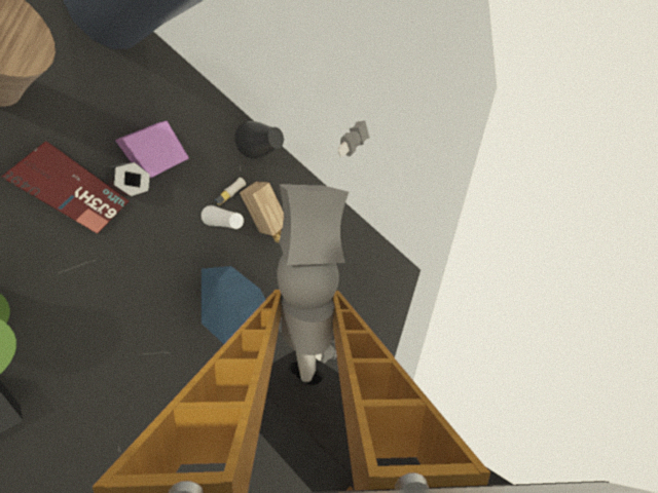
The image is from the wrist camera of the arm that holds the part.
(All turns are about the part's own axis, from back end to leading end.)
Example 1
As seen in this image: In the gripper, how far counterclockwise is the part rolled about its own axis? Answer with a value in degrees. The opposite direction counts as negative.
11

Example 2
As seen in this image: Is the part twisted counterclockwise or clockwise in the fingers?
Counterclockwise

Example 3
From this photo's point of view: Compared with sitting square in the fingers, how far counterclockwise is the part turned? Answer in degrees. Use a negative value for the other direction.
11
